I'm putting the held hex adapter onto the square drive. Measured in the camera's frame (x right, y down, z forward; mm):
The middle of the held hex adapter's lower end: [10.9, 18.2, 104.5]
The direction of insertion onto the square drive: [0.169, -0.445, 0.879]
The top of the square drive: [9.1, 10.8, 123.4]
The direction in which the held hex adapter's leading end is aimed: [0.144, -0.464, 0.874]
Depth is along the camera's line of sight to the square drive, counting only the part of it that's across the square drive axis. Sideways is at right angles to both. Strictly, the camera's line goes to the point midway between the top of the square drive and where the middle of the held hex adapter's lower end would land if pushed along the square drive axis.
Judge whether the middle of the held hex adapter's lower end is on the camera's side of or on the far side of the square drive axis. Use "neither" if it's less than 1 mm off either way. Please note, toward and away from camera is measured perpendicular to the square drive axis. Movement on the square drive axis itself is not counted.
Camera's side
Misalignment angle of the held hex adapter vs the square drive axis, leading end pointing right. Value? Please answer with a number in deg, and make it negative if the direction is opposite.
-2
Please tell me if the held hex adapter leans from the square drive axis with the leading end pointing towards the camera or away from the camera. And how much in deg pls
1° towards
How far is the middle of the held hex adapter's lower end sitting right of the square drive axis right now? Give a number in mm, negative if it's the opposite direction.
5.0
